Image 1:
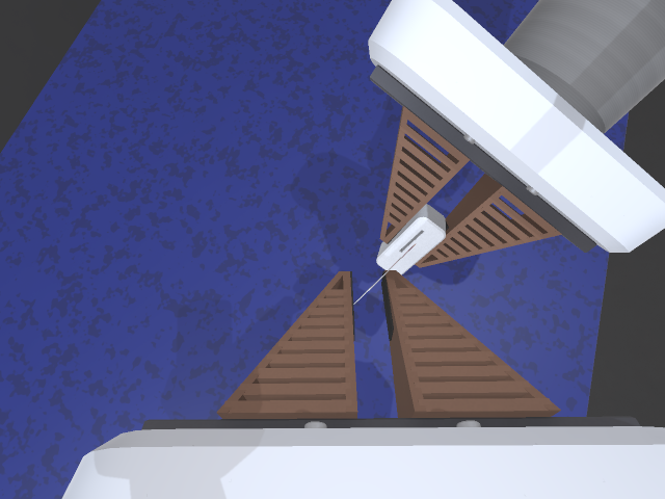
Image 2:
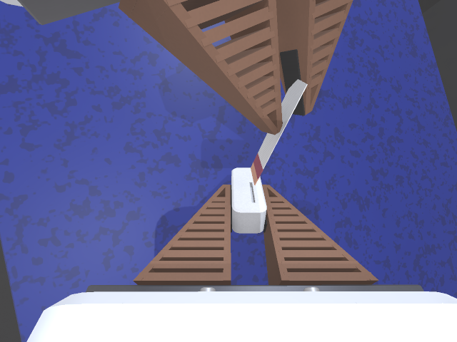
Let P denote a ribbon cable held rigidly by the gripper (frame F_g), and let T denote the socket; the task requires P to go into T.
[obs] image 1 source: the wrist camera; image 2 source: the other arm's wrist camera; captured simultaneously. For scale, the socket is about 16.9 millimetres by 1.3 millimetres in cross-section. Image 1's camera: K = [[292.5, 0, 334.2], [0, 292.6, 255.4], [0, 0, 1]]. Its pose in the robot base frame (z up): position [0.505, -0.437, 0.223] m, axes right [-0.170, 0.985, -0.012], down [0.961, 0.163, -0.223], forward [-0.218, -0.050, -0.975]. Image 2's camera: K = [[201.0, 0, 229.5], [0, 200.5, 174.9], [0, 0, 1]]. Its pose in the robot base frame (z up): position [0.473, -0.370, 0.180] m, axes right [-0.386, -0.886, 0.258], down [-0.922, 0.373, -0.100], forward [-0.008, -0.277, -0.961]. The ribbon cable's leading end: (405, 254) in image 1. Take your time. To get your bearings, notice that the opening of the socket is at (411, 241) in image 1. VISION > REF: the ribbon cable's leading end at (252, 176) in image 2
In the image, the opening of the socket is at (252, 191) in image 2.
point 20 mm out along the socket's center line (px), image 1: (407, 264)
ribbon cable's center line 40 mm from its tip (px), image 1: (368, 289)
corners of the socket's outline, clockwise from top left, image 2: (249, 182), (252, 182), (255, 202), (252, 202)
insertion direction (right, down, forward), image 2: [0.00, 0.82, 0.57]
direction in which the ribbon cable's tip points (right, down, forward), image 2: [-0.33, 0.78, 0.53]
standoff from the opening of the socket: 0.7 cm
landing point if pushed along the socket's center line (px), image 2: (251, 187)
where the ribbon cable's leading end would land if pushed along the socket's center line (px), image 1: (406, 246)
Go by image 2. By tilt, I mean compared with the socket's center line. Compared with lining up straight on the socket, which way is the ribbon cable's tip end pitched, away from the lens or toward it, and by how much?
Toward the lens, 3.7°
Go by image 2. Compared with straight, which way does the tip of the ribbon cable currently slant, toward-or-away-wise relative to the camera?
Toward the camera
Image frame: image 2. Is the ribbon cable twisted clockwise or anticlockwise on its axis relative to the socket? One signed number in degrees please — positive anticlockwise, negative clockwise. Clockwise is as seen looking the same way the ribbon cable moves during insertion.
1.5
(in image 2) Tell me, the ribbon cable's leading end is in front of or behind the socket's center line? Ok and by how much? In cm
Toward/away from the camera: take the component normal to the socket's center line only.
behind, 0.4 cm
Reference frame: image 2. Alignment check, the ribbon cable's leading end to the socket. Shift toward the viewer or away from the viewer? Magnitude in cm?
toward, 0.4 cm
